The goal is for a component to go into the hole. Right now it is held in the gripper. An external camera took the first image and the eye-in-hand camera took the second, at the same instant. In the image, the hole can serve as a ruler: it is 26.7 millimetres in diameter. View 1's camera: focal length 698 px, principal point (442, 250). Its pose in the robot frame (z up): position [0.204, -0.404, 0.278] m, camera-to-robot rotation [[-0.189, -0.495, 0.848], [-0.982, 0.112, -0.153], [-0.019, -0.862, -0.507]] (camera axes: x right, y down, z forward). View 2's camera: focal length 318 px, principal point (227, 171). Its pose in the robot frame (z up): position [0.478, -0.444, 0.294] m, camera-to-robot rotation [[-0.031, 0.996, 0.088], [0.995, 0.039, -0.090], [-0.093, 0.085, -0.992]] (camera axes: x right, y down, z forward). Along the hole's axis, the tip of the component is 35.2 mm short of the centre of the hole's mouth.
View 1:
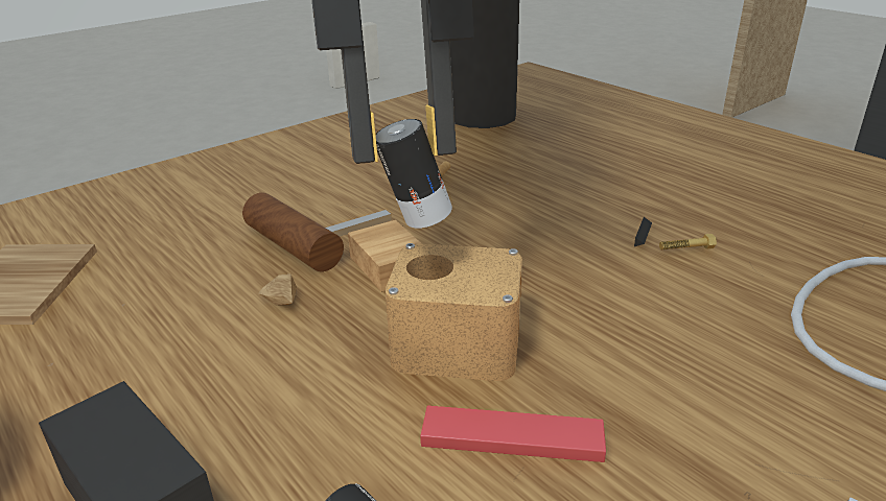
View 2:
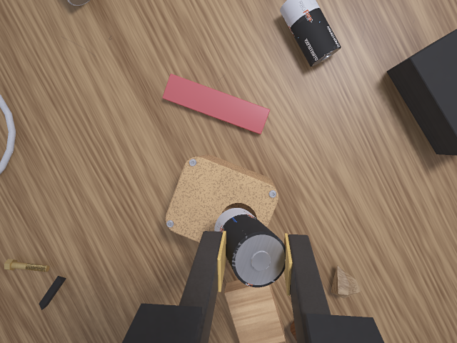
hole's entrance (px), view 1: (429, 267)
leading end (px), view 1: (428, 214)
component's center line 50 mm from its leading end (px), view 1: (397, 130)
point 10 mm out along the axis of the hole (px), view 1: (429, 251)
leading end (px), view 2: (235, 228)
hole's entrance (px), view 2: (238, 221)
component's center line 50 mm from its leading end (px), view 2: (260, 260)
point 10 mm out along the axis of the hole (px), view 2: (237, 224)
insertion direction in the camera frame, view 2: [0.09, -0.08, 0.99]
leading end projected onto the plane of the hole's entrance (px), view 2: (238, 215)
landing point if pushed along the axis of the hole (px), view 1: (430, 270)
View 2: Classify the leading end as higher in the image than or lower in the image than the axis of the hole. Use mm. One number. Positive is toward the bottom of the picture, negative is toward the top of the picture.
-4
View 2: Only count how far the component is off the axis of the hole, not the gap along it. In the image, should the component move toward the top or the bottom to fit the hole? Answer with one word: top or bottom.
bottom
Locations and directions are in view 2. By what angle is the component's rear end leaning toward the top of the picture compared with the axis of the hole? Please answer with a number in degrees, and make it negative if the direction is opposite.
-1.2
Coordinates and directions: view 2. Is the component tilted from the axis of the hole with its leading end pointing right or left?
left
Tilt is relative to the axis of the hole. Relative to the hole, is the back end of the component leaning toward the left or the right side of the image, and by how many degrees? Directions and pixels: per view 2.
Toward the right side, 16.8 degrees
